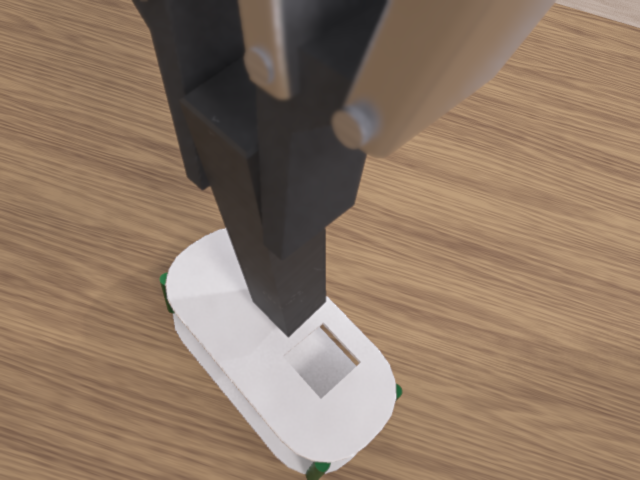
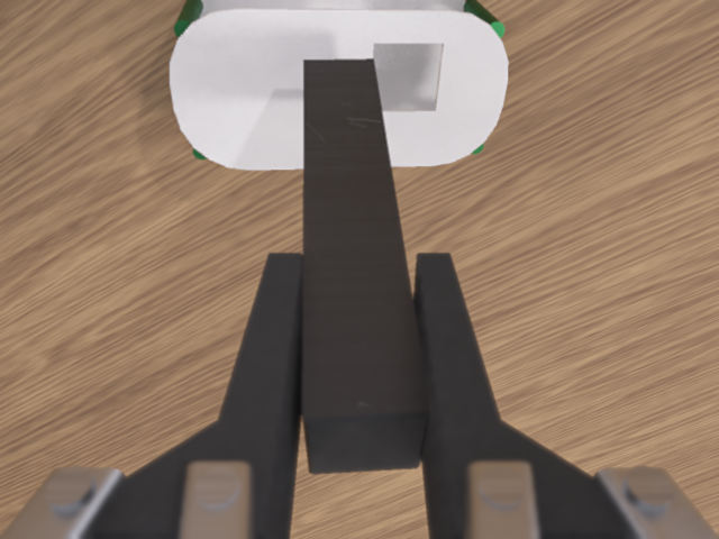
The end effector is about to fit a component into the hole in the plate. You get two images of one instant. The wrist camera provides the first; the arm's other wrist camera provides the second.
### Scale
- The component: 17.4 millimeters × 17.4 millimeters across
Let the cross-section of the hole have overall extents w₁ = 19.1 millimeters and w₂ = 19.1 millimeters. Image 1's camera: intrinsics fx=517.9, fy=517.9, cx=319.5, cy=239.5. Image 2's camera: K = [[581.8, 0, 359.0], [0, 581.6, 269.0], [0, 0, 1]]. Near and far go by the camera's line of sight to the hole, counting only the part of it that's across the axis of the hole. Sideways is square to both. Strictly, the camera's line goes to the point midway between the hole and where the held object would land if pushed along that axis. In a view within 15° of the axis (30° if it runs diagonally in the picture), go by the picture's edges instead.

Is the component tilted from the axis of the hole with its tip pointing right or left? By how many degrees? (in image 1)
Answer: right, 7°
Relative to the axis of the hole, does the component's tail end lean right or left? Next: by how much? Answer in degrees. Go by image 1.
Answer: left, 7°
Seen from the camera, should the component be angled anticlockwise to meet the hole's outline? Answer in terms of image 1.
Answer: No
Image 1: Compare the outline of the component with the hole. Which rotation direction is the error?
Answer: Counterclockwise
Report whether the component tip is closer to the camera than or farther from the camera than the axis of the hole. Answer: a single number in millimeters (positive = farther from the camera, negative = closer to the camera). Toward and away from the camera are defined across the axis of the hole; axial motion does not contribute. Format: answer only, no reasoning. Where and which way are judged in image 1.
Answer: +11.3
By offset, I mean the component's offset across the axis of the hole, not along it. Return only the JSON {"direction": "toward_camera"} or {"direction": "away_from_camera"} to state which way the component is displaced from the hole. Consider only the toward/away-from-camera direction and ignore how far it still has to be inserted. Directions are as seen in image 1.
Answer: {"direction": "away_from_camera"}
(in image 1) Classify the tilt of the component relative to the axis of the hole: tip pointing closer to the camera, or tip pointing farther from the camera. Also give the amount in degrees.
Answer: farther, 7°
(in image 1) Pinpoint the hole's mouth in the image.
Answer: [322, 359]
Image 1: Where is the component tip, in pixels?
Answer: [289, 302]
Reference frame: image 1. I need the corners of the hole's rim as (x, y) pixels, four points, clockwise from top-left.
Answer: [282, 355], [323, 322], [361, 362], [320, 399]
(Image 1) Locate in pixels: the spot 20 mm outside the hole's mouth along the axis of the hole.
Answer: [331, 337]
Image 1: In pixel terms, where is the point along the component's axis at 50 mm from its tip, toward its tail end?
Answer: [276, 232]
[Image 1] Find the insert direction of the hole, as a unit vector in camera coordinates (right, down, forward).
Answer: [-0.14, 0.52, 0.84]
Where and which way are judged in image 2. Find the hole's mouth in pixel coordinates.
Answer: [406, 78]
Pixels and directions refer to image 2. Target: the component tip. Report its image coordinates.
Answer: [339, 89]
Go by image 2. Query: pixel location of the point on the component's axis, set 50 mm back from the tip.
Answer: [349, 221]
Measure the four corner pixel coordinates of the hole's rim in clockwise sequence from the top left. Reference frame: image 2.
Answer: [373, 43], [443, 43], [435, 111], [370, 112]
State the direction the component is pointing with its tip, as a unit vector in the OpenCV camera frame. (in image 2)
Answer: [-0.06, -0.74, 0.67]
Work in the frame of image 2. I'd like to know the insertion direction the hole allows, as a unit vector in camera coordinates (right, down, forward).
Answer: [-0.11, -0.61, 0.78]
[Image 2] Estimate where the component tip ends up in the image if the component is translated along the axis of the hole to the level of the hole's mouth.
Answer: [335, 74]
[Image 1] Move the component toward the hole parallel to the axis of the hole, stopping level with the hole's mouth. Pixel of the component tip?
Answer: [286, 315]
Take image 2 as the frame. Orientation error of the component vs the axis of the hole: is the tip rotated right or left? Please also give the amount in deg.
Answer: right, 6°
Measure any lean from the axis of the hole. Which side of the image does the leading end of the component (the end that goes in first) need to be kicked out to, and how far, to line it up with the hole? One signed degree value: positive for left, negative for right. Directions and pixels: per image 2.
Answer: 6°
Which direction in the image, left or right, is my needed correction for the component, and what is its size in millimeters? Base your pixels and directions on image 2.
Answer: Right, 17.6 mm
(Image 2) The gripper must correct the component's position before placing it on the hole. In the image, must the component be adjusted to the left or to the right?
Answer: To the right
